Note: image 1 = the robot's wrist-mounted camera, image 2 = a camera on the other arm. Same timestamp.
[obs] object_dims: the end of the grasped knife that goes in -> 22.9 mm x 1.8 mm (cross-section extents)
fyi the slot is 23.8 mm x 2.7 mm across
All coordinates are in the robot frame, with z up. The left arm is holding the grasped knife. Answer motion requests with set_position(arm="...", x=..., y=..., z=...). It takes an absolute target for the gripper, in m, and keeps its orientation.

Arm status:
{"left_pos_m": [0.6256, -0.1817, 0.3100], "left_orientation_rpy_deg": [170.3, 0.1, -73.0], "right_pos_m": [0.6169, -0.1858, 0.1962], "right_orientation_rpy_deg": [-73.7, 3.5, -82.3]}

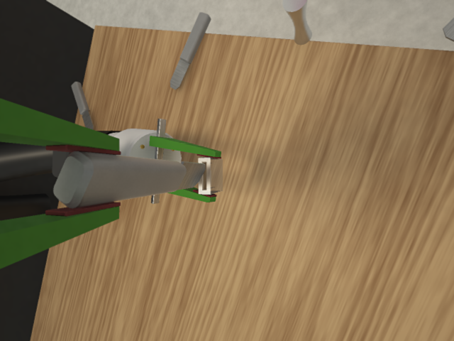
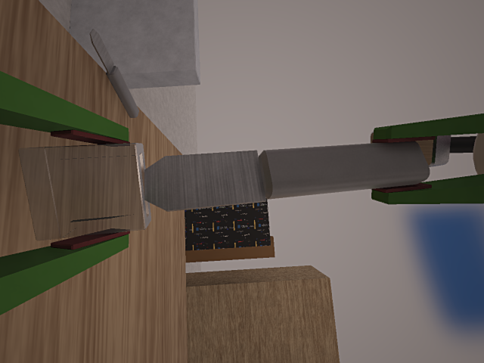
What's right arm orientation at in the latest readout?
[-73.7, 3.5, -82.3]
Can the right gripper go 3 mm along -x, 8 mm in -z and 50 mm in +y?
set_position(arm="right", x=0.6139, y=-0.1358, z=0.1882)
